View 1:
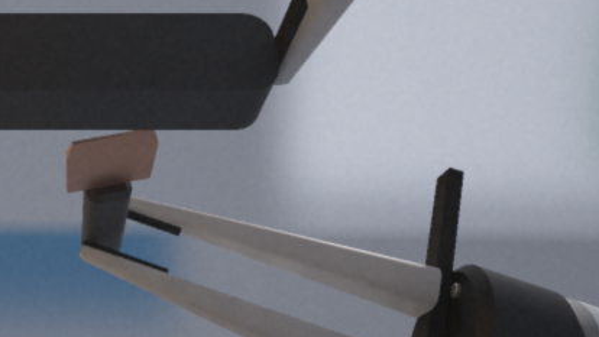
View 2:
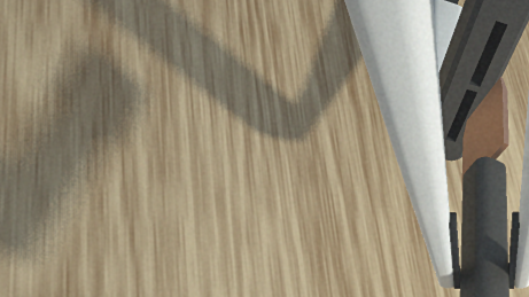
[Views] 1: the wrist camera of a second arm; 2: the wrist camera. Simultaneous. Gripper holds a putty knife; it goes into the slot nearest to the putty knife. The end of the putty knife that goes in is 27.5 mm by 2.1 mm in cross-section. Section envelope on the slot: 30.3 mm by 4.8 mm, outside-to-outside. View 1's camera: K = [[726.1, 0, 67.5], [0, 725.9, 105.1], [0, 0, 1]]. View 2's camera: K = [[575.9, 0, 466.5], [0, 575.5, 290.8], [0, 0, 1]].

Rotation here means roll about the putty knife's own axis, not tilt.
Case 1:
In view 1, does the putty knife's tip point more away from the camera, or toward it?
toward
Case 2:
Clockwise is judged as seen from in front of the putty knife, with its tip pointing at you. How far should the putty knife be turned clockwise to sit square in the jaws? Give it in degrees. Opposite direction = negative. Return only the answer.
31.6
